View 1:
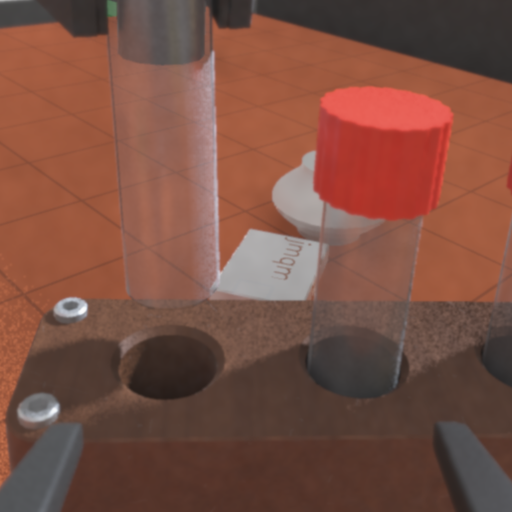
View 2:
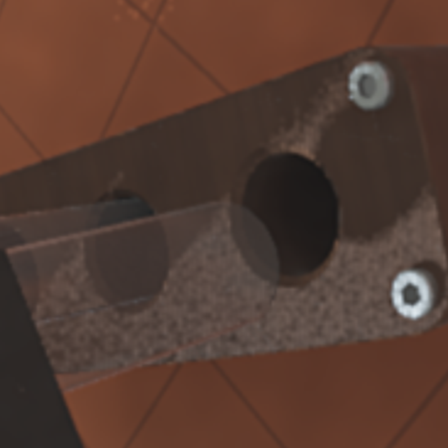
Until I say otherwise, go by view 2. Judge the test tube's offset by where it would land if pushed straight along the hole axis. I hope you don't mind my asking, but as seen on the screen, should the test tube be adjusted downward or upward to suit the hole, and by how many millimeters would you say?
Upward, 5 mm
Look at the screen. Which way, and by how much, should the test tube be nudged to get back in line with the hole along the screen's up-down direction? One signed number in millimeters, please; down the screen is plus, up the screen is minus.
-5 mm
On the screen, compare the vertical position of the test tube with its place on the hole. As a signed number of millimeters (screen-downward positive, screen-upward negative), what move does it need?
-5 mm
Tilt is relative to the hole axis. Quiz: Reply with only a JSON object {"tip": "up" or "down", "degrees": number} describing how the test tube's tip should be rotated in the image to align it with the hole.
{"tip": "down", "degrees": 3}
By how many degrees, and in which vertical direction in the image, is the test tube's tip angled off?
3° up
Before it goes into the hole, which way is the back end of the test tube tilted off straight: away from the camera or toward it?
The back end is tilted 3° toward the camera.
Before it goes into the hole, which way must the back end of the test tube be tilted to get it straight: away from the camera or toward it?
The back end must be tilted 3° away from the camera.
